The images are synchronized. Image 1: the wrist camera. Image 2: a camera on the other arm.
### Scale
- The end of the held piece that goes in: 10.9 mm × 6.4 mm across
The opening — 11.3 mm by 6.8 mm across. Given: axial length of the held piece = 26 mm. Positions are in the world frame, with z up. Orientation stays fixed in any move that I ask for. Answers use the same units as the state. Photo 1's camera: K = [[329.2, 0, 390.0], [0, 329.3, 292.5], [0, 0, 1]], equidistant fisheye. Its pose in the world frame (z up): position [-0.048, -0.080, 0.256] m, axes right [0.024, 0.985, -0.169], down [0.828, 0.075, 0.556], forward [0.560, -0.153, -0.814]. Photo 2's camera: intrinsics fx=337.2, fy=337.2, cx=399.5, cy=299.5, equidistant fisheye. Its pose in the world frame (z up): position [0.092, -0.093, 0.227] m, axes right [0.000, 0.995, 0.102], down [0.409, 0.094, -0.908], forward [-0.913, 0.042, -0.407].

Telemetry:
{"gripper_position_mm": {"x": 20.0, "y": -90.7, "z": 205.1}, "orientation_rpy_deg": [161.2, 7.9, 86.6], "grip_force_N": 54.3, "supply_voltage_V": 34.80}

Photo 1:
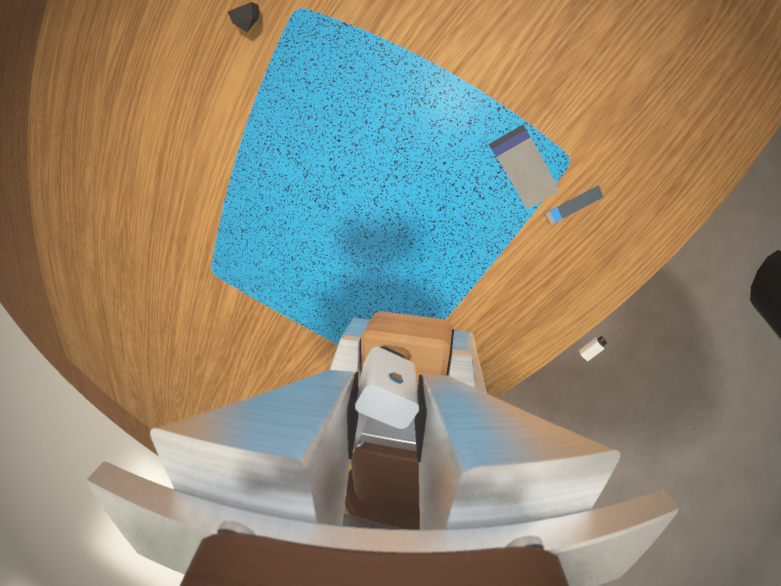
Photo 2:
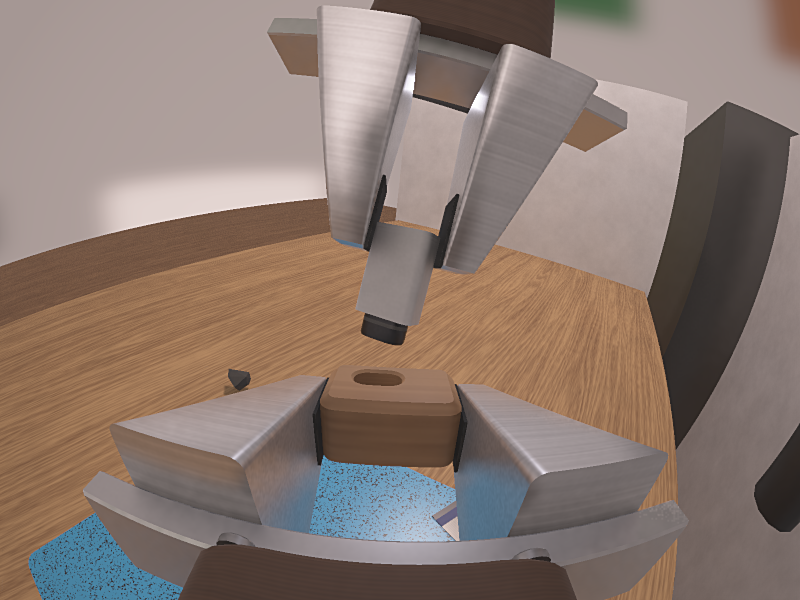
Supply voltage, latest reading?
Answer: 34.80 V
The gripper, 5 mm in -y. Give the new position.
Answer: {"x": 20.0, "y": -95.7, "z": 205.1}
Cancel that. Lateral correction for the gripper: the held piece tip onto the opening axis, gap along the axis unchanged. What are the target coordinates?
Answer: {"x": 24.5, "y": -91.1, "z": 205.9}
